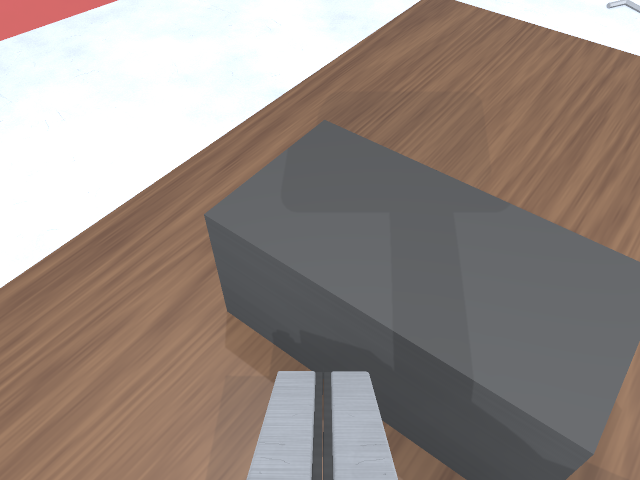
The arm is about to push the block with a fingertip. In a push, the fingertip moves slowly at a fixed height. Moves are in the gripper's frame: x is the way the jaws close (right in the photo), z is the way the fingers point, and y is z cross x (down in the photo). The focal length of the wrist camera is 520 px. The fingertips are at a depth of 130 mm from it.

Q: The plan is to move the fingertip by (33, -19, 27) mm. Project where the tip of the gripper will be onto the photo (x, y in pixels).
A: (438, 307)

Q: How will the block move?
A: It slides, and turns counterclockwise by about 25° (seen from above).
